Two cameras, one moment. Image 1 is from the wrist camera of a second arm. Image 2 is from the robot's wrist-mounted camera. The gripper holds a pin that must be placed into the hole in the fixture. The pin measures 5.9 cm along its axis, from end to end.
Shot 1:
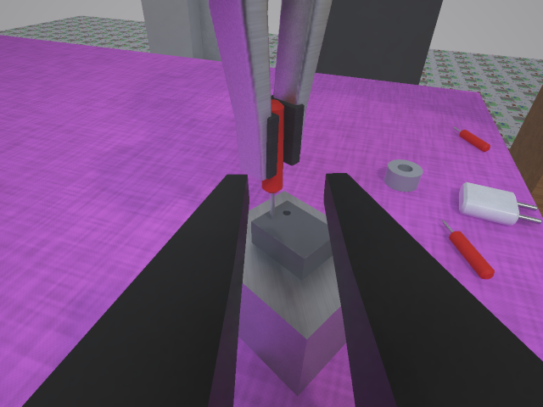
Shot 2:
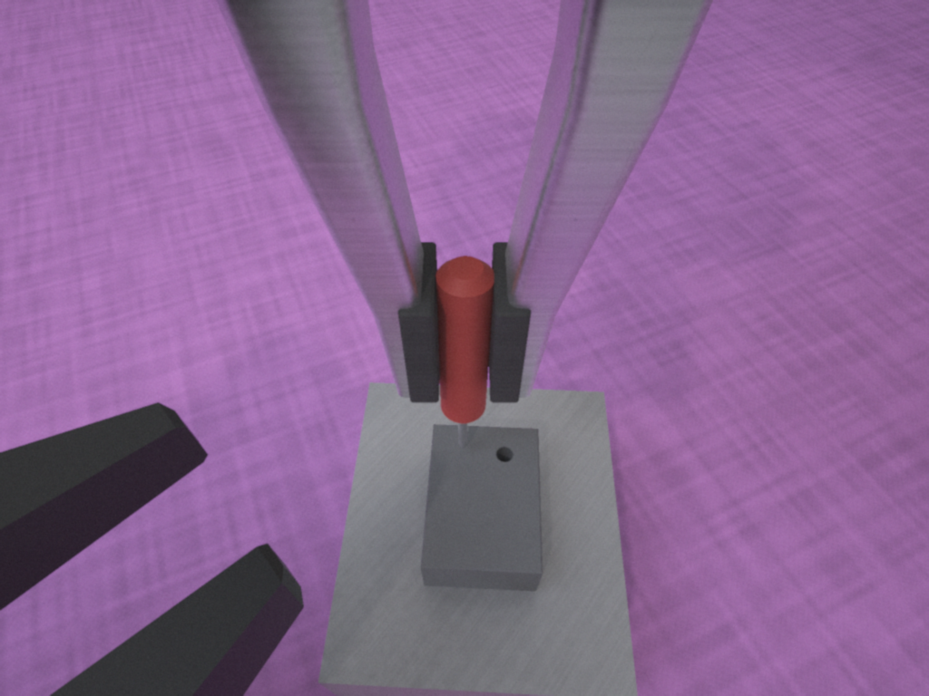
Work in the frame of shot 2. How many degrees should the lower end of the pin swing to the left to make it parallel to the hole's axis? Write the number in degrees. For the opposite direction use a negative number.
0
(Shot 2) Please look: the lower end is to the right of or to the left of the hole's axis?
Left
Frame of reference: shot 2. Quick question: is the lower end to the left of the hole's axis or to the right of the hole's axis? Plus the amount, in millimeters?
Left, 10.3 mm
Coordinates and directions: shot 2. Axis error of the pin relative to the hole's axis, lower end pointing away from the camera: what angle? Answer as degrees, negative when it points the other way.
-3
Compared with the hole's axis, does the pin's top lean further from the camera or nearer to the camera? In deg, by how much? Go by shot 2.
Further, 3°
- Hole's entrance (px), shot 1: (286, 212)
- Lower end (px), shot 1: (272, 218)
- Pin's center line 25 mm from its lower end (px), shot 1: (272, 175)
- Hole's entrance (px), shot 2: (504, 454)
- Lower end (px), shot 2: (462, 448)
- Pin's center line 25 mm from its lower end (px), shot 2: (463, 388)
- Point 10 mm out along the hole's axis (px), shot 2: (507, 434)
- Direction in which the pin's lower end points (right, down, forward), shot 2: [-0.01, 0.64, 0.77]
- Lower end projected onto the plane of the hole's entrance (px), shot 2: (462, 451)
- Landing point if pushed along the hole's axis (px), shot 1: (272, 221)
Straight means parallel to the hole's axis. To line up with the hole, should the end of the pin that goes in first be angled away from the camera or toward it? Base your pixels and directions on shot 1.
away
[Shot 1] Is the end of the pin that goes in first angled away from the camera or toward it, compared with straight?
toward
